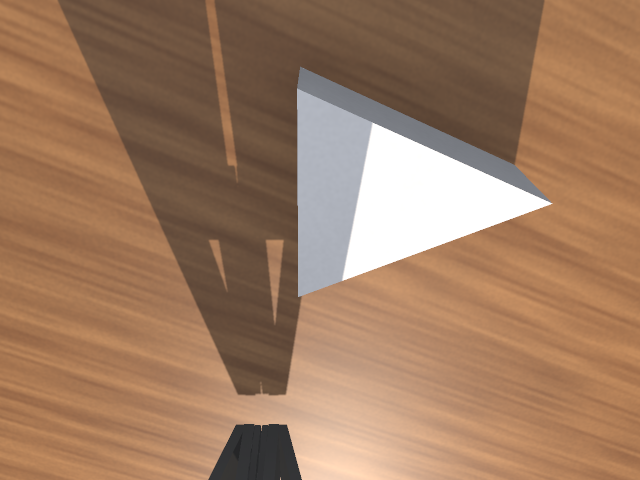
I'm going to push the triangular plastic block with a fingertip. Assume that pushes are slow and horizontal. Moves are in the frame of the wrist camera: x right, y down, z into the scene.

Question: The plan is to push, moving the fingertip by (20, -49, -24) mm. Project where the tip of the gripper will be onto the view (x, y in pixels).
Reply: (379, 178)

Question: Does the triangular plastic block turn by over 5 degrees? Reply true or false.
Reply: true
